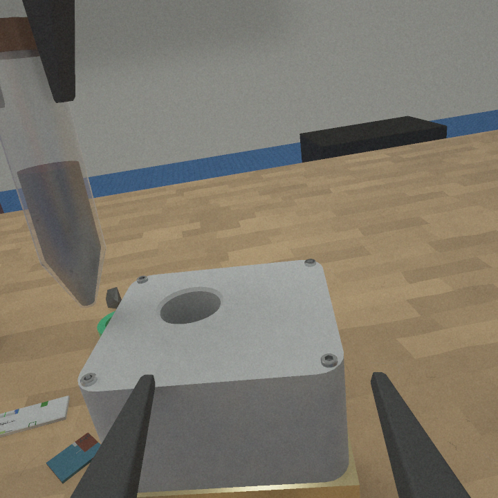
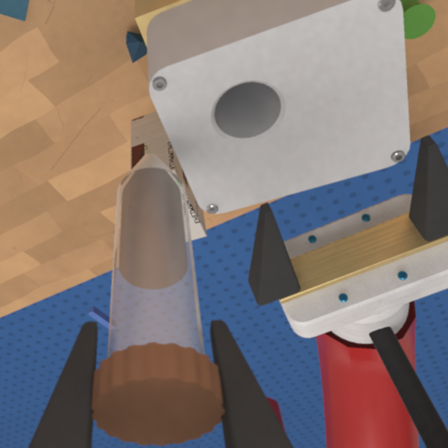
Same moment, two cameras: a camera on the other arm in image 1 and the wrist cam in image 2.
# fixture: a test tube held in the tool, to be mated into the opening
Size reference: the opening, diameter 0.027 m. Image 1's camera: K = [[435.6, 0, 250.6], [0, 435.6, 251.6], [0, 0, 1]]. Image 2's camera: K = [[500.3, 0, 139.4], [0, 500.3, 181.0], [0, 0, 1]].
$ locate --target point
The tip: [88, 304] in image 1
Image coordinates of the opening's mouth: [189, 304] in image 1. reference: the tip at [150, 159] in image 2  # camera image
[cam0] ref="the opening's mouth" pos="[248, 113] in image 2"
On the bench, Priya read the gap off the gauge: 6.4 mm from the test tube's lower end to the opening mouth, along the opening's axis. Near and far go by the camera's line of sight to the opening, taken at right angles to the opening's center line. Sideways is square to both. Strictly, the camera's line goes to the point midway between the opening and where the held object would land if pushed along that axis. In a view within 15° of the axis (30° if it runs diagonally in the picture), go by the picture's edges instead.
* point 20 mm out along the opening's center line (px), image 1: [180, 263]
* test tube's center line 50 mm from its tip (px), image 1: [56, 193]
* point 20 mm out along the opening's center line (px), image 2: [257, 142]
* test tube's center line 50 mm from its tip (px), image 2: [152, 243]
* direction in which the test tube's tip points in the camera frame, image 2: [0.00, -0.61, 0.79]
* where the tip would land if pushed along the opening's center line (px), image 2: [150, 150]
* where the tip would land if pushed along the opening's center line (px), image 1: [92, 316]
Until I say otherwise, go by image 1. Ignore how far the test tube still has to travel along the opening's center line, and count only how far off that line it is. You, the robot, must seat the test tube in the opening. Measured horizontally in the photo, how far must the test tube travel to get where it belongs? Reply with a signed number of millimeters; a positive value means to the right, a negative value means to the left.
+41.4 mm
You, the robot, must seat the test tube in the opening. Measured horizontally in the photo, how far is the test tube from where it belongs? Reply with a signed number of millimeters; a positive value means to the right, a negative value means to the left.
-41.4 mm
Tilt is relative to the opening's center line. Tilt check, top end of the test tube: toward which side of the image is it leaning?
Right
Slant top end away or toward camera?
toward
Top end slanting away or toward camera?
away
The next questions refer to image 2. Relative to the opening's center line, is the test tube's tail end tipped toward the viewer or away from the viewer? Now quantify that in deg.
toward, 3 deg
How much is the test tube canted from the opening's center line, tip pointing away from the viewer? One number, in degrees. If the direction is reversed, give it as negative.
3
